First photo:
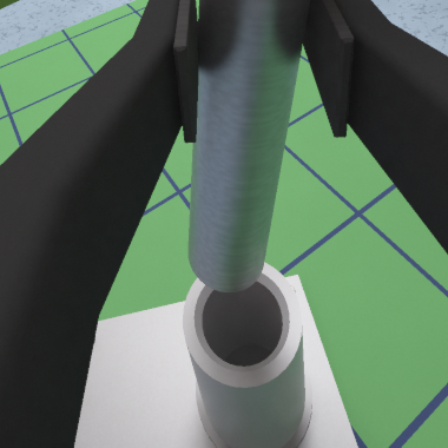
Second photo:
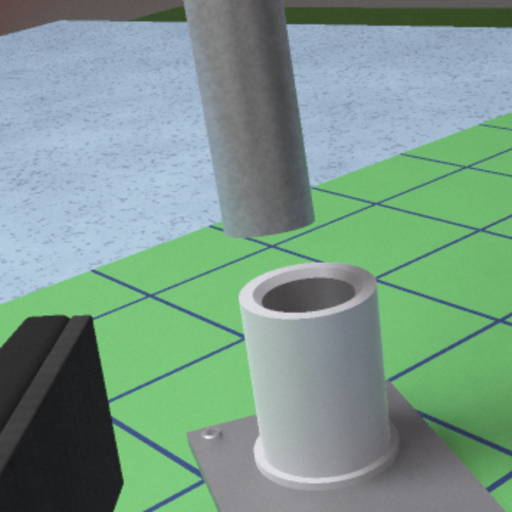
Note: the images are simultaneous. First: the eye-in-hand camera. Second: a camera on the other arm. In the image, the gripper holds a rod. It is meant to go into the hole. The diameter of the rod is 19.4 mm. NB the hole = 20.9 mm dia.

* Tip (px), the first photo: (226, 252)
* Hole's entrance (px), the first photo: (241, 315)
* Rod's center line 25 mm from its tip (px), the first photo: (233, 185)
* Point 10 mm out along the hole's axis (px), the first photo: (237, 293)
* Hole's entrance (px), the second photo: (307, 289)
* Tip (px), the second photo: (269, 226)
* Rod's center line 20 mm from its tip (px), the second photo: (254, 131)
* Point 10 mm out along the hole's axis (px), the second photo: (302, 246)
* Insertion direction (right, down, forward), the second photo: [0.11, 0.88, 0.46]
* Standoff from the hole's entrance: 1.6 cm
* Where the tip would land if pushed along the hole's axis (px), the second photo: (279, 297)
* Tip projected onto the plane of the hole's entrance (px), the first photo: (232, 288)
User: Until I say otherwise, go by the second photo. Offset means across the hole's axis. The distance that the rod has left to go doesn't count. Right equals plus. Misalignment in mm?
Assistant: -6 mm
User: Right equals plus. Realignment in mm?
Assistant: 6 mm
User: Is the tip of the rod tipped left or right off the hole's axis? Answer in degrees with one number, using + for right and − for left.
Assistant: +2
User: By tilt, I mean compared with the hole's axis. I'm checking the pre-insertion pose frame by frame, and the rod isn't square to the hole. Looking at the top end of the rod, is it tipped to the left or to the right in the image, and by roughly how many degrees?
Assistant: To the left, about 2°
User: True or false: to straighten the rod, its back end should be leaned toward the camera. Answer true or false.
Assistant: true
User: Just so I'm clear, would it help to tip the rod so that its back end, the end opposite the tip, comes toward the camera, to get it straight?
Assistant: Yes
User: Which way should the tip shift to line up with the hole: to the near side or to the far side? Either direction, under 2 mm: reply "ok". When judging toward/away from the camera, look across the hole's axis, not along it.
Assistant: Far side
